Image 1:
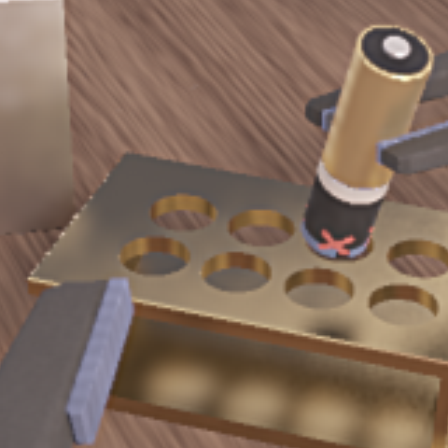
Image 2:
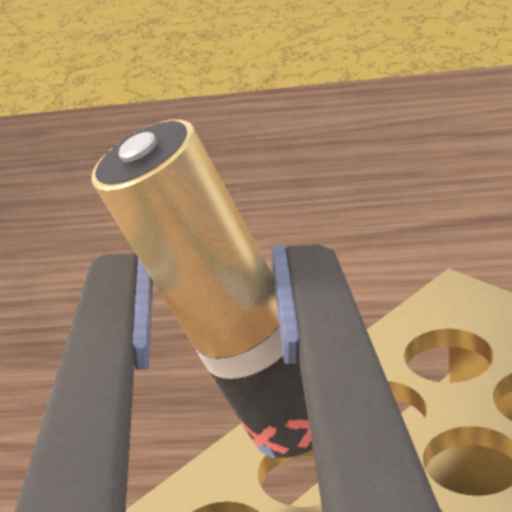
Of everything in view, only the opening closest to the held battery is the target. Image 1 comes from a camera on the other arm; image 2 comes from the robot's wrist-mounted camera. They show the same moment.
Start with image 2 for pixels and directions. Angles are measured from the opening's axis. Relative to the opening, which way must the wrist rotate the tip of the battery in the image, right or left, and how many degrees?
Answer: Left, 17 degrees

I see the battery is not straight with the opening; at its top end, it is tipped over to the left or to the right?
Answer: It is tipped to the left.

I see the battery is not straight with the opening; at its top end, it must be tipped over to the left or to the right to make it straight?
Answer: It must be tipped to the right.

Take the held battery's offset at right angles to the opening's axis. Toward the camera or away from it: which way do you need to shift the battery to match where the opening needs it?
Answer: Away

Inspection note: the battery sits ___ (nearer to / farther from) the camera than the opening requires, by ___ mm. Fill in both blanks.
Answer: Nearer to, 3 mm

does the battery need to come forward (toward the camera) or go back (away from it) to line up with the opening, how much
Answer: back, 3 mm
